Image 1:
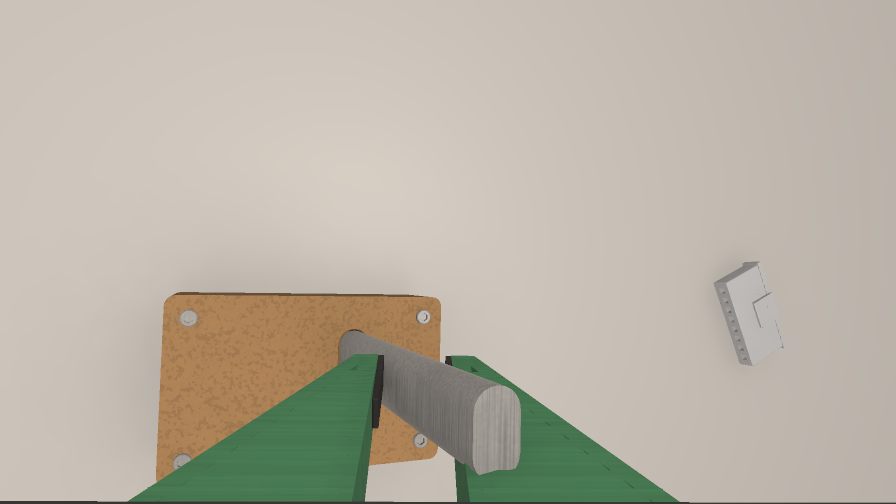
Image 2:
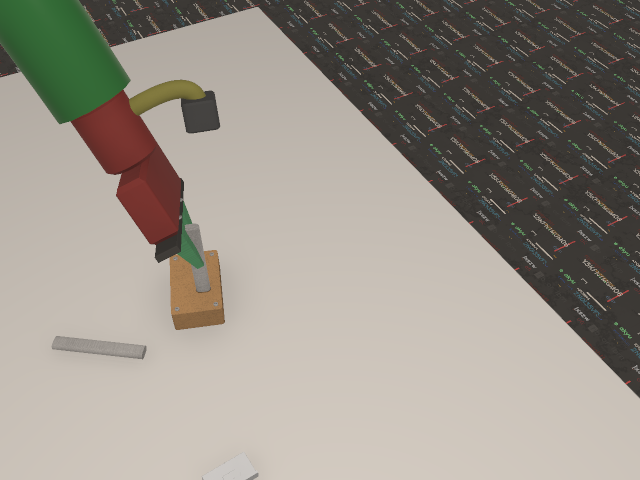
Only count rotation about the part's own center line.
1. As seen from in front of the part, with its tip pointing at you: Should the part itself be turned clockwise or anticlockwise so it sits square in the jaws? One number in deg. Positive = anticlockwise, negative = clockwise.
0
